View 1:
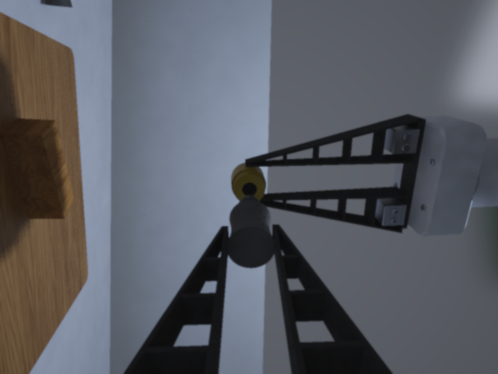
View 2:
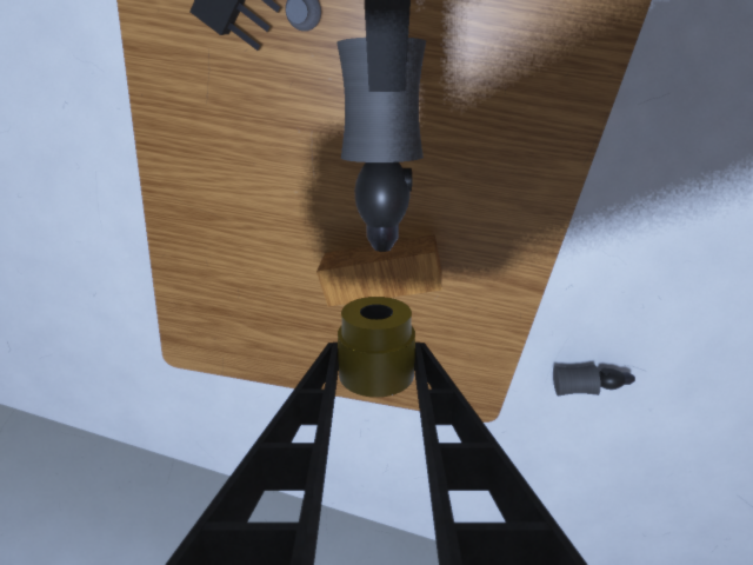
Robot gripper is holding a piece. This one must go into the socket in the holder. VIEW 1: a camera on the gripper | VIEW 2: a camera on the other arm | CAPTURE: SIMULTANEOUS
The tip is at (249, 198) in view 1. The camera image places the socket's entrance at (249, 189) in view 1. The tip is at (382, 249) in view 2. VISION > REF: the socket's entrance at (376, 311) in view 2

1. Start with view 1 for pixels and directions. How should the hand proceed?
Tilt the piece's rear end 3° right, pivoting on its tip. Move the piece 1 mm right and 2 mm away from the camera. Then push it straight in.
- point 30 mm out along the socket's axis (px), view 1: (252, 207)
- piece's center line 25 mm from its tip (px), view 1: (250, 216)
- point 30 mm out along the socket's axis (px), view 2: (376, 221)
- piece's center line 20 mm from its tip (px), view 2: (382, 183)
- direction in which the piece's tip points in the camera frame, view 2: [0.01, 0.93, 0.36]
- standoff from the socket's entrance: 21 mm
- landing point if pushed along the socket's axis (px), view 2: (382, 309)
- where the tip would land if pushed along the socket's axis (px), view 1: (247, 187)

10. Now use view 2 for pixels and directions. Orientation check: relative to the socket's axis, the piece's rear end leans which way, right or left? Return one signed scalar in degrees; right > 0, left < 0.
-1

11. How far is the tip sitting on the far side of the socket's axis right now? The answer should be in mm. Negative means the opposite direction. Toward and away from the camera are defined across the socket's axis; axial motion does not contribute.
1

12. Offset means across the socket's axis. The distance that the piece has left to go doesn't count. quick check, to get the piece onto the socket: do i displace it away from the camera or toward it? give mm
toward the camera, 1 mm
